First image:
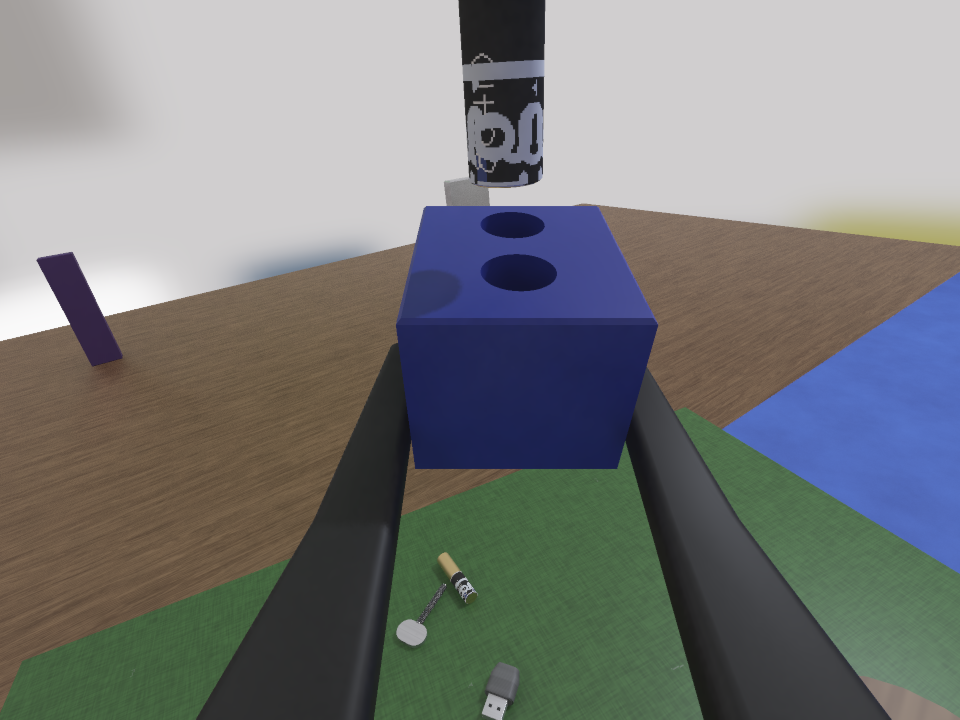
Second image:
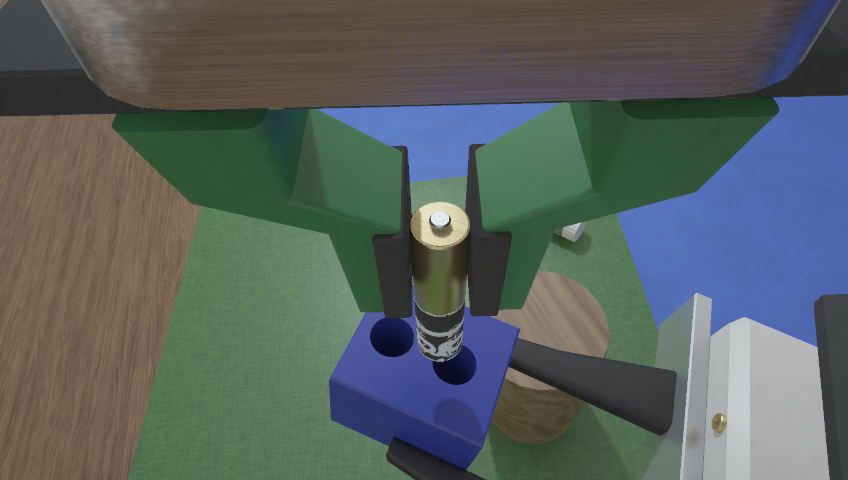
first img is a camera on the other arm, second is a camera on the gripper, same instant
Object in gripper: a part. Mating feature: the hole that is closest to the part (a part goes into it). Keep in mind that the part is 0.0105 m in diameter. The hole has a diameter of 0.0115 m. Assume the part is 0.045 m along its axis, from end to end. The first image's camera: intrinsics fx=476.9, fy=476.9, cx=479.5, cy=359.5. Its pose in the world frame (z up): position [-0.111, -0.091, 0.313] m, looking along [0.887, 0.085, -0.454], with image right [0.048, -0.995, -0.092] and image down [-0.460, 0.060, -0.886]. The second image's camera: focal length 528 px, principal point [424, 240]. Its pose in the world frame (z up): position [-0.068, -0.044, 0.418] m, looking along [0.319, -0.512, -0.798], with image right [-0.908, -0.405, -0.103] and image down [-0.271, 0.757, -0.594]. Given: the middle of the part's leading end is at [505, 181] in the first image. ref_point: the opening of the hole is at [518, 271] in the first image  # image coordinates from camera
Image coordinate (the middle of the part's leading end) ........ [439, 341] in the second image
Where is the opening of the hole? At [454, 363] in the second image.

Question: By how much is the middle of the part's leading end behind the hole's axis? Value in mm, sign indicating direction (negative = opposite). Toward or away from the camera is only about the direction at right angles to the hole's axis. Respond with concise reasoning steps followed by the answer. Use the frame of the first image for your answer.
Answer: The first image: tip at [505, 181], hole at [518, 271]
The second image: tip at [439, 341], hole at [454, 363]
Let g be the gap along the axis, d the offset away from the first image's camera, and s the offset to the right in the first image
s ≈ -2.5 mm
In the first image it looks 12.7 mm out along the axis: 0.88 g + 0.48 d + 0.01 s = 12.7
In the second image it looks -5.1 mm across the axis (right is positive): -1.0 d + 0.06 s = -5.1
Solving: g = 11.8 mm, d = 4.9 mm
Answer: 4.9
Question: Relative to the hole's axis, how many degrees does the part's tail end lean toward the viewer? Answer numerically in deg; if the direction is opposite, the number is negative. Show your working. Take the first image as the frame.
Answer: If it were straight, the part would be seen about 72° from end-on
It's seen about 79° from end-on
Its tail end leans 79 - 72 = 7° away from the viewer, so its tip points toward the viewer
Answer: -7
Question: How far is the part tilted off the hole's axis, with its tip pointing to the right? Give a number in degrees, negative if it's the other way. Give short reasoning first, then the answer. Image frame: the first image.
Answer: Tip at [505, 181]
20 mm back along its center line: [501, 8]
If it were straight, that would be at [511, 8]
The difference has a component of 10.3 px to the left
At about 8.38 px/mm, that's 10.3 / 8.38 = 1.2 mm
Its tail end leans asin(1.2 / 20) = 3° that way, so its tip points to the right
Answer: 3
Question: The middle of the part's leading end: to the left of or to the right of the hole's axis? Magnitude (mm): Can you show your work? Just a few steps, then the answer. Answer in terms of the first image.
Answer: Tip at [505, 181], hole at [518, 271]
Gap along the axis ≈ 11.7 mm
Pushed straight in, it lands at [503, 255]
Its miss has a component of 16.0 px to the left
Scale that way ≈ 6.47 px/mm
Offset = 16.0 / 6.47 = 2.5 mm
Answer: Left, 2.5 mm
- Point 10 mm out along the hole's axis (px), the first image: [522, 206]
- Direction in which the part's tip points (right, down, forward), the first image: [0.05, 0.85, 0.52]
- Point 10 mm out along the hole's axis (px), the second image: [461, 345]
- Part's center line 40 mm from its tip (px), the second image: [440, 237]
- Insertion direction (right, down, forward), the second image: [-0.12, 0.60, 0.79]
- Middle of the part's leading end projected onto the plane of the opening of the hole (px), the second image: [432, 362]
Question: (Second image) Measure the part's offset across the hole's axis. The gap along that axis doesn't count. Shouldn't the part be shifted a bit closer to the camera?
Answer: No
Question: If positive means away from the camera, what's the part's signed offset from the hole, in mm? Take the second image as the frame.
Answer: -1.9 mm
